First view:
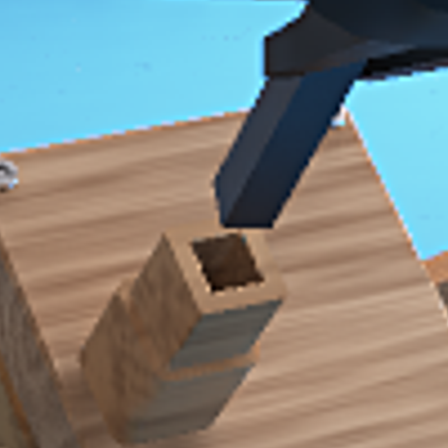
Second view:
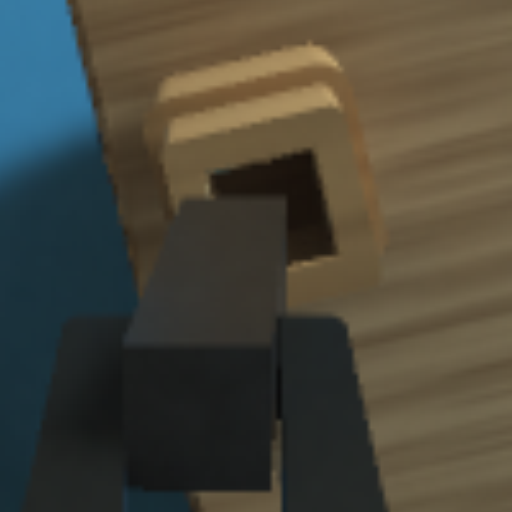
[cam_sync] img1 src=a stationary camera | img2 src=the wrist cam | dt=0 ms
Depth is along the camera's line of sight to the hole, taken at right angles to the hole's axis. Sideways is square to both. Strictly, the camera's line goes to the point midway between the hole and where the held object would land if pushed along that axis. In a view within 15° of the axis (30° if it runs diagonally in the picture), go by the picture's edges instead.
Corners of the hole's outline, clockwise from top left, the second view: (206, 175), (312, 150), (336, 255), (231, 279)
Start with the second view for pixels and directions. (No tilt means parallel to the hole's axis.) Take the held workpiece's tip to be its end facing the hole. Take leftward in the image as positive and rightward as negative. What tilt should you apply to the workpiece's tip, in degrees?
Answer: 3°
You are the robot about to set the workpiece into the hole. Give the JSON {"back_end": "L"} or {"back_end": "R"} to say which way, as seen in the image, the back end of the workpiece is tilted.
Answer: {"back_end": "L"}
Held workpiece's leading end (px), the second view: (234, 248)
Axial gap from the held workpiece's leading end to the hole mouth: 18 mm
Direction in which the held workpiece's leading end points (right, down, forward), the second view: [0.06, -0.09, 0.99]
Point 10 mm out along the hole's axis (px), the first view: (247, 230)
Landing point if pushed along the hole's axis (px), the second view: (231, 214)
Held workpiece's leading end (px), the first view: (242, 204)
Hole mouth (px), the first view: (227, 262)
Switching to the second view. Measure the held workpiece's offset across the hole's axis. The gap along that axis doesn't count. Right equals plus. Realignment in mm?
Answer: 4 mm
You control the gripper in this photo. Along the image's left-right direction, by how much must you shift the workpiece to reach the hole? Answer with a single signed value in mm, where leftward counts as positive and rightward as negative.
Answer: -4 mm
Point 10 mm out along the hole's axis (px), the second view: (275, 234)
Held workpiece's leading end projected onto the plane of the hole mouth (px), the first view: (206, 261)
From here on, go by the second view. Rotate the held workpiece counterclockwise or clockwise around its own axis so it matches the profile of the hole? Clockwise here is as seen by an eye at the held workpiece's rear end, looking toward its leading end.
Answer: Counterclockwise
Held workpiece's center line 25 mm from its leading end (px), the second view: (220, 314)
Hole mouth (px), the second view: (271, 215)
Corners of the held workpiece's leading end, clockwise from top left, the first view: (212, 181), (263, 181), (272, 227), (221, 227)
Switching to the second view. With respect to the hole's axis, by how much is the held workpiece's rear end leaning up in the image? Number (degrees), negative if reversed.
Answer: -1
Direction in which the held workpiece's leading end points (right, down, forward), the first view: [-0.18, 0.49, 0.85]
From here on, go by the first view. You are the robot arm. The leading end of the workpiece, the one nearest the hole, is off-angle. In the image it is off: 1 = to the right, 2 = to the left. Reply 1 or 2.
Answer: 1
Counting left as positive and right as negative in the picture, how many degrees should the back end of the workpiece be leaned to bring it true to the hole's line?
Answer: -2°
